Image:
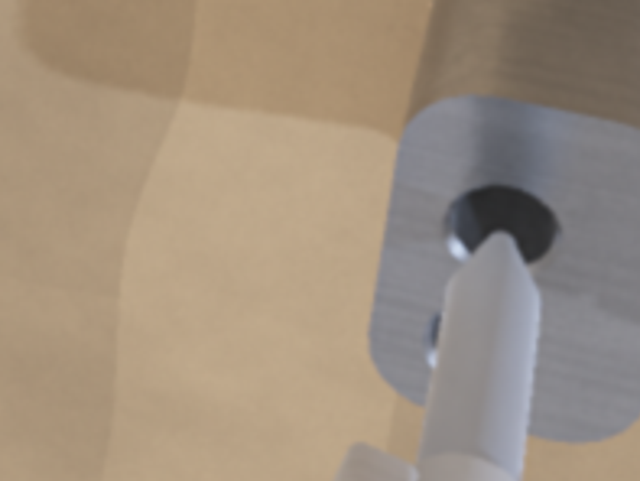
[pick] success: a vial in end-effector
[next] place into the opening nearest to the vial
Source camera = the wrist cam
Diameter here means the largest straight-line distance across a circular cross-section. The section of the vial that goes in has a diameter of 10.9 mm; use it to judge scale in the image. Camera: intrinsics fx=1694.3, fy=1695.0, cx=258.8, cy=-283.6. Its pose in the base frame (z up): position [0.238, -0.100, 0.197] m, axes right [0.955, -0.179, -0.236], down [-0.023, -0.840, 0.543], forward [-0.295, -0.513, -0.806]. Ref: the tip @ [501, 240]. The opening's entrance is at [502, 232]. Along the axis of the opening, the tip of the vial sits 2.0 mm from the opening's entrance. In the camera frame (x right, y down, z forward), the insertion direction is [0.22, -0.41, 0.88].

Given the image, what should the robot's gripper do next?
It's lined up and straight, so push it straight in.
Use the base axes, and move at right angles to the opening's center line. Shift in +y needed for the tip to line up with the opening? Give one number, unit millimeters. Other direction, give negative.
-0.4
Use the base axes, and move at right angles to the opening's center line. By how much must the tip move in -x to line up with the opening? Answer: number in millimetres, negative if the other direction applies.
0.1
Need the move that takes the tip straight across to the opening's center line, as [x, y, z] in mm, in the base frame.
[-0.1, -0.4, 0.1]
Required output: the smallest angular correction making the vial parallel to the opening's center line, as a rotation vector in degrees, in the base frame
[0, 0, 0]
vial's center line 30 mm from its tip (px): [473, 433]
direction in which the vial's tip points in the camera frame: [0.23, -0.41, 0.88]
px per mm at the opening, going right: 8.3
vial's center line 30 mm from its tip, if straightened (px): [473, 433]
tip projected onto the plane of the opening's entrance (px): [503, 229]
